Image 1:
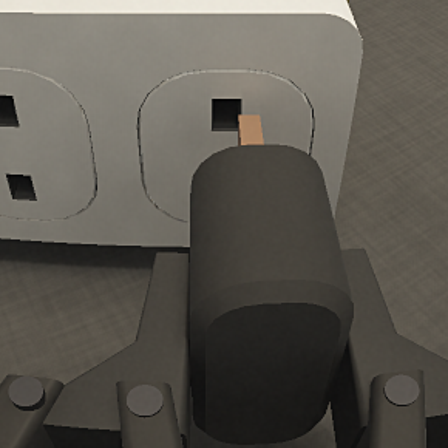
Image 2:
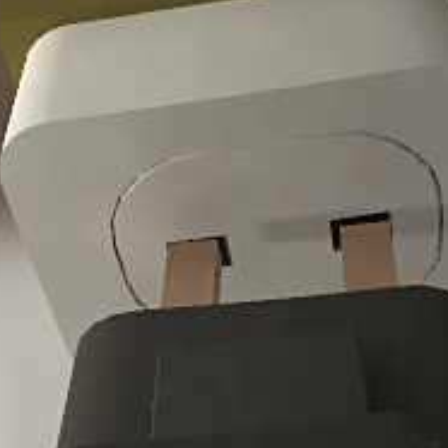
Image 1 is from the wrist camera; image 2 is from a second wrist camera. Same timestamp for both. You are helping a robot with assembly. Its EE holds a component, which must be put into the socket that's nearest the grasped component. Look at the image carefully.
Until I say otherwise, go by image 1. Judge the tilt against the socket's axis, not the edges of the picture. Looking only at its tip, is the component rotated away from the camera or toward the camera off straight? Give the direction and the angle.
Away from the camera, 3°
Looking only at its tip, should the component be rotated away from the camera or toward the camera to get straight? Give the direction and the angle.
Toward the camera, 3°
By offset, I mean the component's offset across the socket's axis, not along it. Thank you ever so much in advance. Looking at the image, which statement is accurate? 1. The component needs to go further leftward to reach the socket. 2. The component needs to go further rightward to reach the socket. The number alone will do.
1
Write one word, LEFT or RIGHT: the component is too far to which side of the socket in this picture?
RIGHT
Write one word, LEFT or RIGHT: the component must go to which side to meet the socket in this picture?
LEFT
